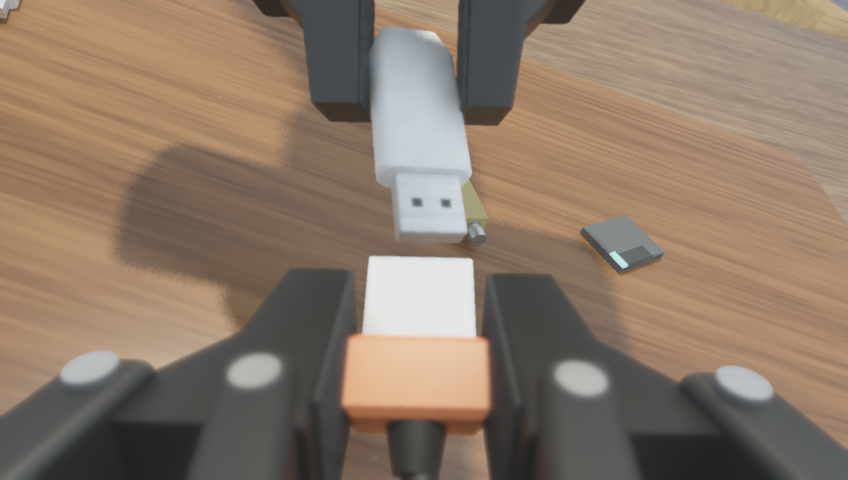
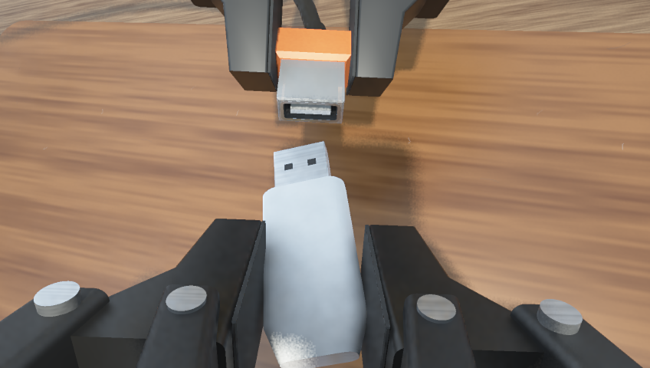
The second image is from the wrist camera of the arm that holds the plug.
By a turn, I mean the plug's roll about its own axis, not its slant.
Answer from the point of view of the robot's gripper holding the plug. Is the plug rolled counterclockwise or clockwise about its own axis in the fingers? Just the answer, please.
counterclockwise
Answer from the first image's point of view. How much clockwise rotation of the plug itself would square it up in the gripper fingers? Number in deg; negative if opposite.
-14
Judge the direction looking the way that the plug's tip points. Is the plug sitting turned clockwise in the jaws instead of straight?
no
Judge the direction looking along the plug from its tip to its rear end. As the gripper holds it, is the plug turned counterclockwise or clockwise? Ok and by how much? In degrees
clockwise, 14°
